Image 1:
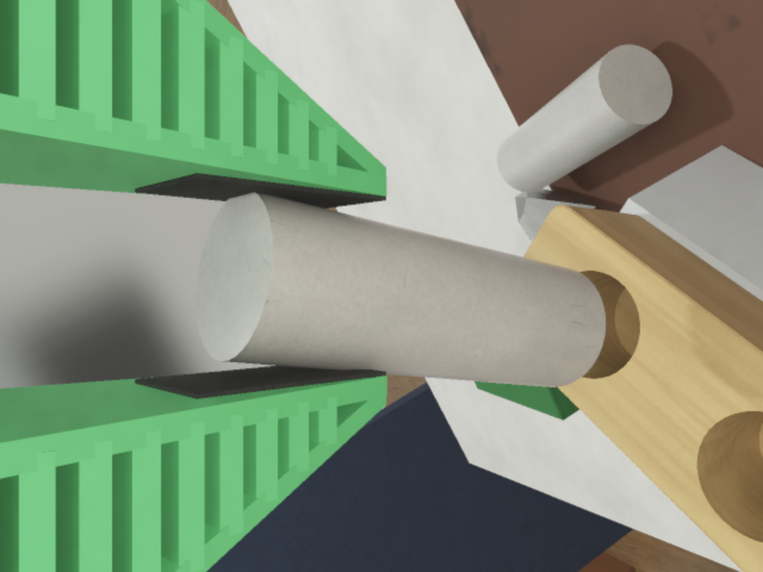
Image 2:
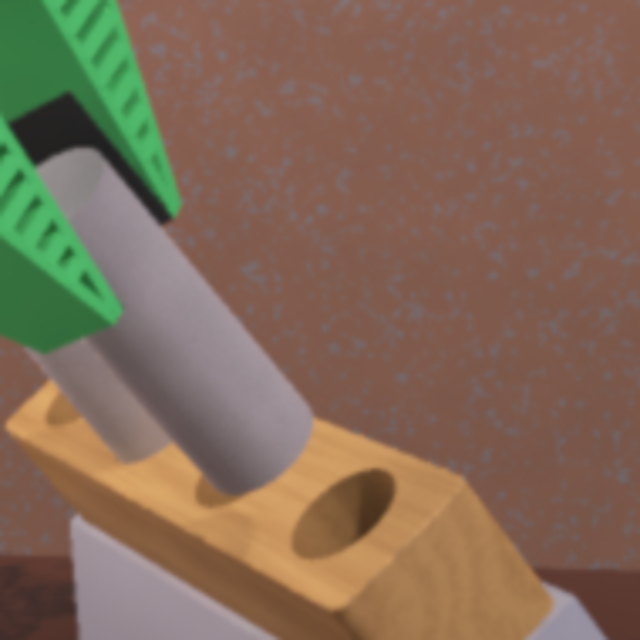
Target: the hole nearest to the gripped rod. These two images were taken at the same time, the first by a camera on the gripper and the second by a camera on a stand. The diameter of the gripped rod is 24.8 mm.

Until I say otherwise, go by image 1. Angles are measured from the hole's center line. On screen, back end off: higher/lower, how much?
Higher, 8°
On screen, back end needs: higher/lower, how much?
Lower, 8°
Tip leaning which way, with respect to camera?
Toward the camera.
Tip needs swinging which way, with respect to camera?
Away from the camera.
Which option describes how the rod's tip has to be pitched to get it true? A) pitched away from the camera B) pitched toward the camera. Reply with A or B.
A
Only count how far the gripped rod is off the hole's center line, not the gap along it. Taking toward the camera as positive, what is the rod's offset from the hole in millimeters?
5.5 mm
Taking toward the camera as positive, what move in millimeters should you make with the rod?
-5.5 mm
